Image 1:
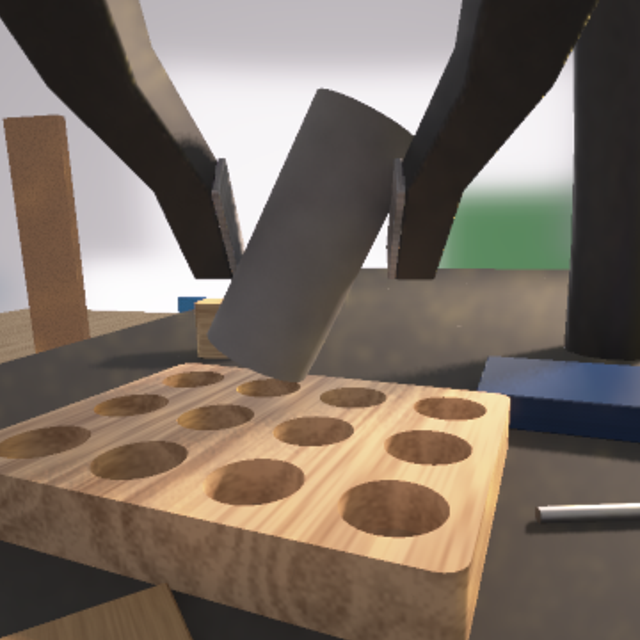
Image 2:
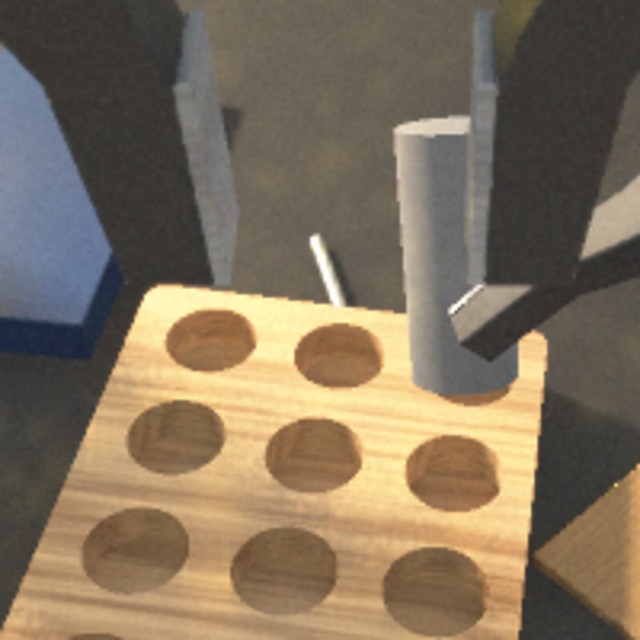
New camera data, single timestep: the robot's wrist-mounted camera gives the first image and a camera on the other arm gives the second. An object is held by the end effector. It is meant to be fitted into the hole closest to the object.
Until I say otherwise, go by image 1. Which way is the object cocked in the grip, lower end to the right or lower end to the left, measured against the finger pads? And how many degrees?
Left, 27°

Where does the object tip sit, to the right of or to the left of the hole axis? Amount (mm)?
Right, 2.2 mm

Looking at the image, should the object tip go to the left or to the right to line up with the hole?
Left

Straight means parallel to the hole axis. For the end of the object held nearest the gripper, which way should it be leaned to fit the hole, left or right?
left

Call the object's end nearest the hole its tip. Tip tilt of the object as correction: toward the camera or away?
As correction, the tip should be tilted 6° toward the camera.

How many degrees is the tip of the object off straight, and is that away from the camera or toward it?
6°, away from the camera
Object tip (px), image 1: [257, 354]
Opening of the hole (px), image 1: [254, 480]
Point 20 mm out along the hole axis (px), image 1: [251, 406]
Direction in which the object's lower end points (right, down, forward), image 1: [-0.45, 0.87, 0.21]
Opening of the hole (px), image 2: [454, 472]
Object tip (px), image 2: [465, 376]
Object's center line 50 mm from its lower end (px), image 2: [454, 165]
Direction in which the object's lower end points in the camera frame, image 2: [0.06, 0.92, 0.39]
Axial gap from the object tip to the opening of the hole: 33.4 mm
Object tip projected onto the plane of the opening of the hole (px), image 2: [456, 464]
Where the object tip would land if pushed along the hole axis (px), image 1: [263, 482]
